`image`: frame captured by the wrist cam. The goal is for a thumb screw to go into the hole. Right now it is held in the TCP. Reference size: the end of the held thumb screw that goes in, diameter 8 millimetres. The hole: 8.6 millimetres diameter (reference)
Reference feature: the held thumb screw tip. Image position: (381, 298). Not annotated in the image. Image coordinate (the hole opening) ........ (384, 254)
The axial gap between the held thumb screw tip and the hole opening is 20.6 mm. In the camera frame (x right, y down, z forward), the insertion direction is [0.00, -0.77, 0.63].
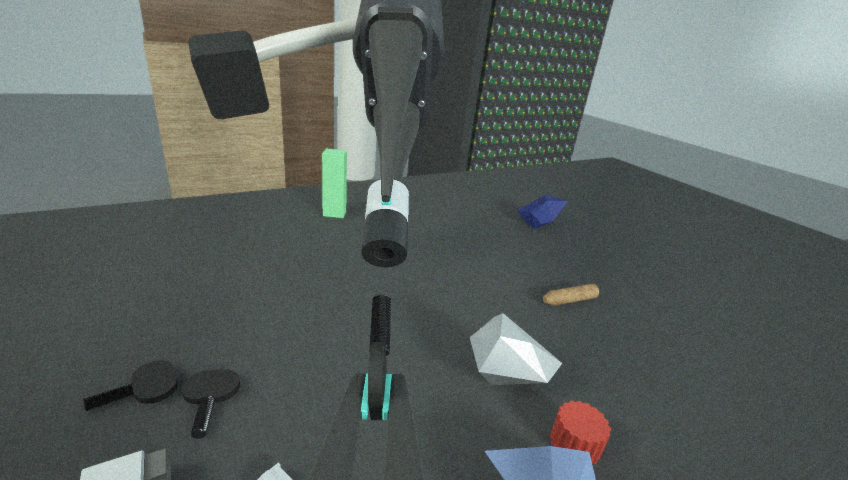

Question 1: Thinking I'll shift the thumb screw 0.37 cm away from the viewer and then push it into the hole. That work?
No. That move goes the wrong way. Shift the thumb screw 0.37 cm toward the viewer. Then push it straight in.
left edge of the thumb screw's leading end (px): (372, 298)
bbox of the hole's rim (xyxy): [374, 248, 393, 259]
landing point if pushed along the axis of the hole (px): (384, 259)
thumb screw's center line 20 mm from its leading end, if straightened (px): (378, 343)
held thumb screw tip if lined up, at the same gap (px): (381, 294)
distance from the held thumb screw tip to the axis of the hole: 0.37 cm
